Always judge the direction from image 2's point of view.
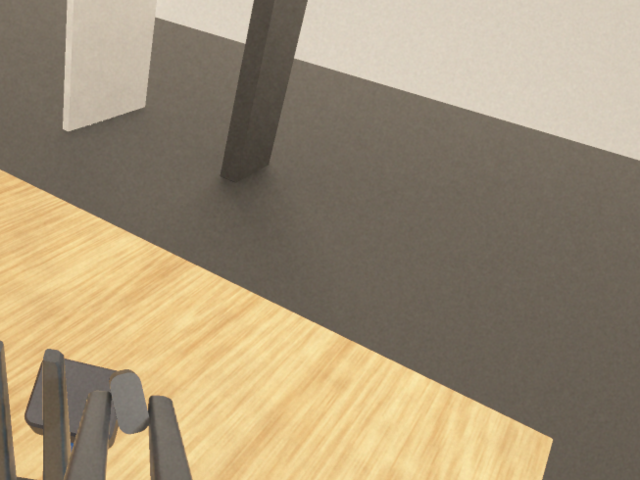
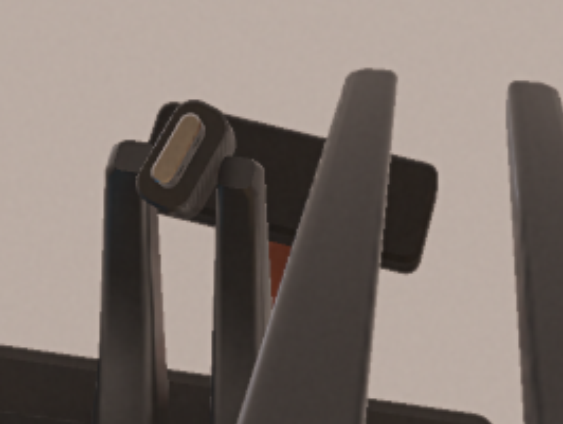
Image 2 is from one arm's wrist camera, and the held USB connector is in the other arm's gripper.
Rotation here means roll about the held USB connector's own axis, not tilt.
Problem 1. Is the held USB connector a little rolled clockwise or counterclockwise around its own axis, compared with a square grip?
clockwise
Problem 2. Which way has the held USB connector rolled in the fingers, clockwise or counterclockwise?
clockwise
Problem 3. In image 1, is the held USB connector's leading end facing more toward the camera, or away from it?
away
